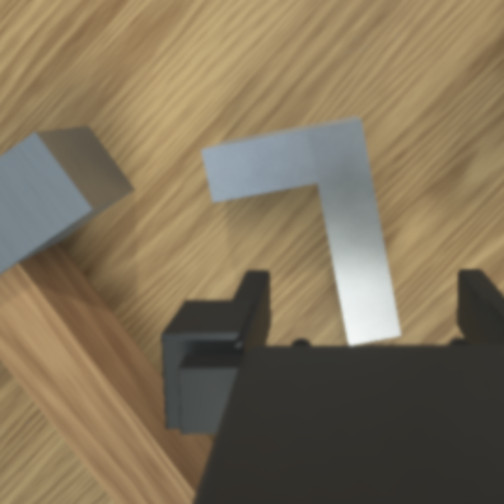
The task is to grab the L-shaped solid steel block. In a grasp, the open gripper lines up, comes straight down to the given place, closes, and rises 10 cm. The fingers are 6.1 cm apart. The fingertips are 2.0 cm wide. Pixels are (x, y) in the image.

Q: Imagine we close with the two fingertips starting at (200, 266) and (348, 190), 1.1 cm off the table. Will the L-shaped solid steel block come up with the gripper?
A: No
